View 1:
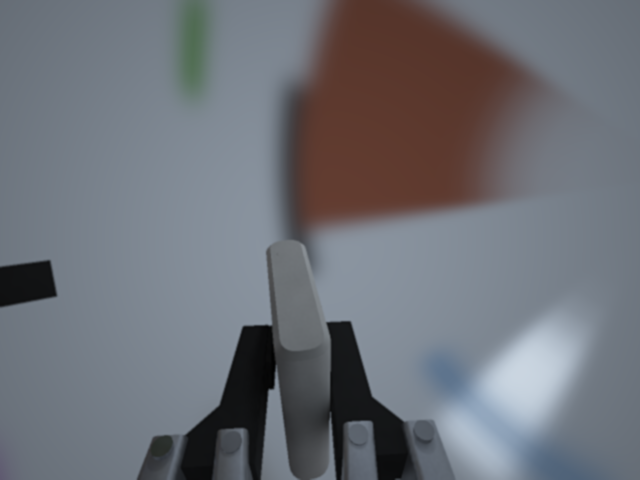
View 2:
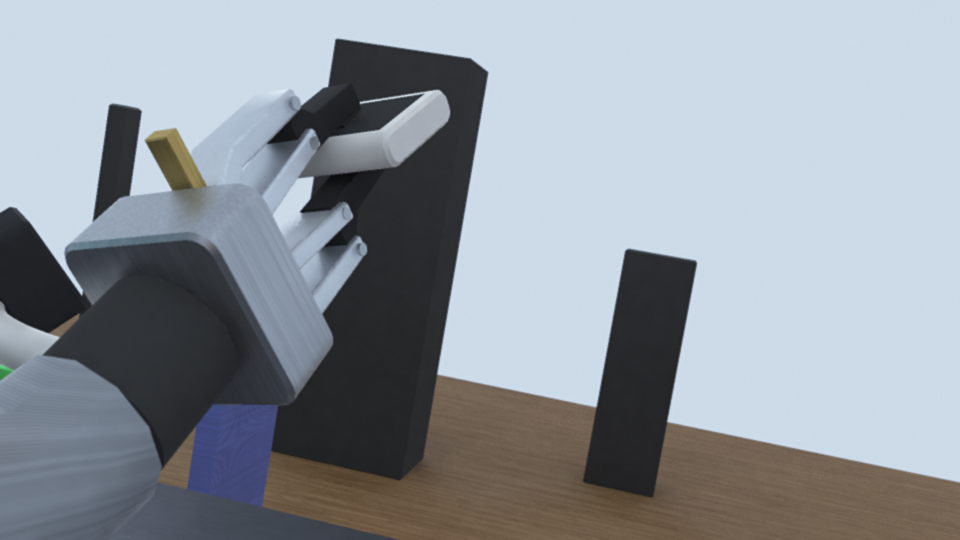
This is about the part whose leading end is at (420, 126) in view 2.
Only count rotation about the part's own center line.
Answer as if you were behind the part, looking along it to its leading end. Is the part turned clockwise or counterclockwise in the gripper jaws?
Counterclockwise

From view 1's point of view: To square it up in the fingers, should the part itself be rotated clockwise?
Yes
